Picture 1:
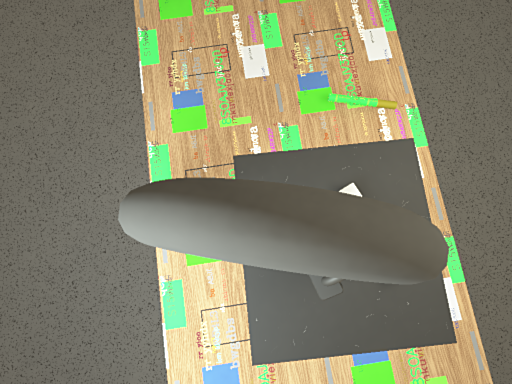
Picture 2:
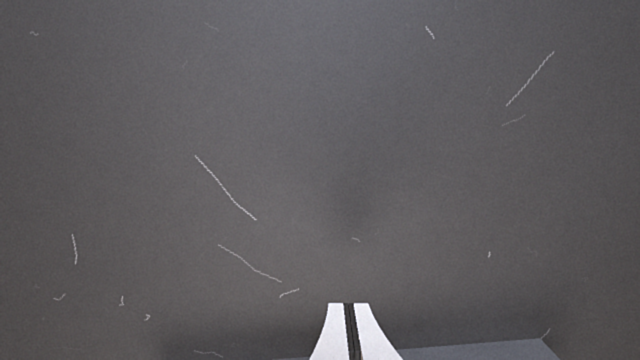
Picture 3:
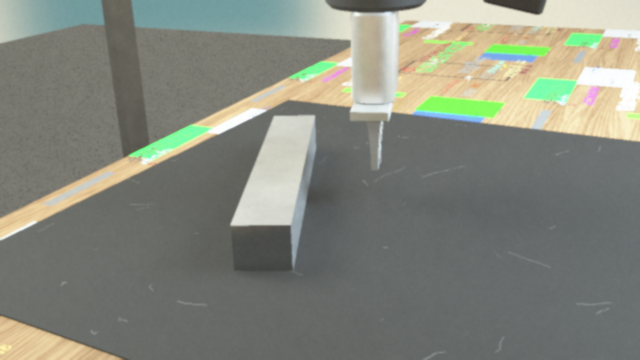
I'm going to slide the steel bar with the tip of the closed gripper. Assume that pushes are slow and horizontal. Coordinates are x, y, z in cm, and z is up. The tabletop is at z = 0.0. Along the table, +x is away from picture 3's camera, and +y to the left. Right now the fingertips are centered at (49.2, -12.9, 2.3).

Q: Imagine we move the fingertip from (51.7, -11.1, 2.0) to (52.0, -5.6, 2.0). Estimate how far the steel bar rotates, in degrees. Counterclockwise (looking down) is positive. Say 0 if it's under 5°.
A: 18
